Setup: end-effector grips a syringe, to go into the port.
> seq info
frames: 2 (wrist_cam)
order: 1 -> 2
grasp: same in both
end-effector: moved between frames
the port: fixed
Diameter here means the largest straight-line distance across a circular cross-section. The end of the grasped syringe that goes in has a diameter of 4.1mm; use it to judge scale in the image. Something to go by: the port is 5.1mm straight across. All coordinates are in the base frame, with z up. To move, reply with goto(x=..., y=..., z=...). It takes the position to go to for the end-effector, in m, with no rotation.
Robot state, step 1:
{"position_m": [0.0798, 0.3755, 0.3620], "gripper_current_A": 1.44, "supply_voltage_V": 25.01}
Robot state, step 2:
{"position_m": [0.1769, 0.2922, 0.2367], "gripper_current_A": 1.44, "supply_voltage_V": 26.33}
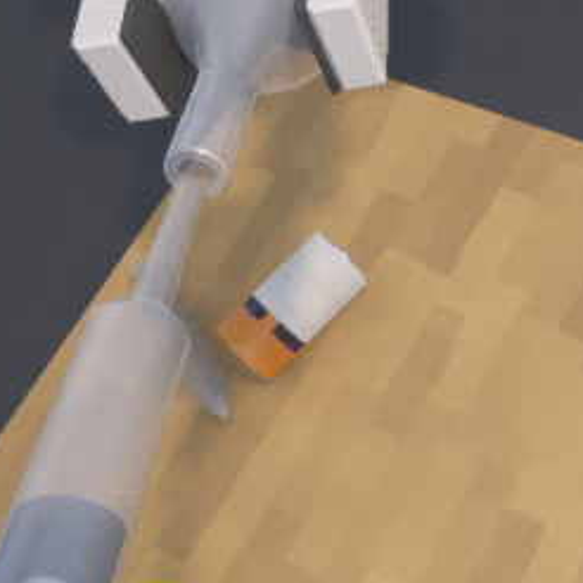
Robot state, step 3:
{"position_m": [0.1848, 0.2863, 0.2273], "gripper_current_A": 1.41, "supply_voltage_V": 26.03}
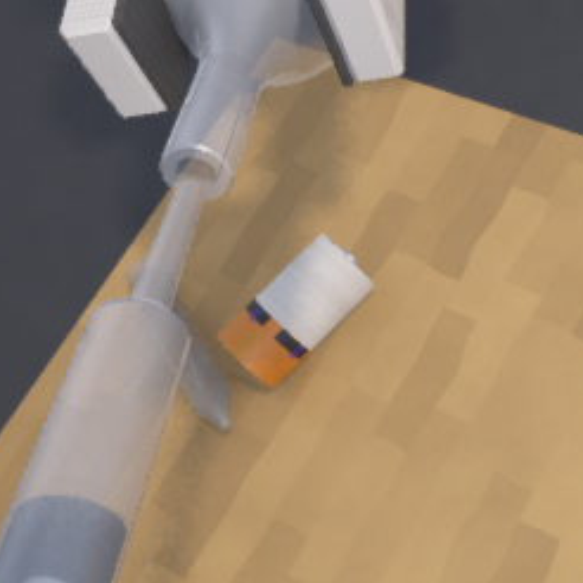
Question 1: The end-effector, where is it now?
[0.1848, 0.2863, 0.2273]
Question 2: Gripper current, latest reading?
1.41 A
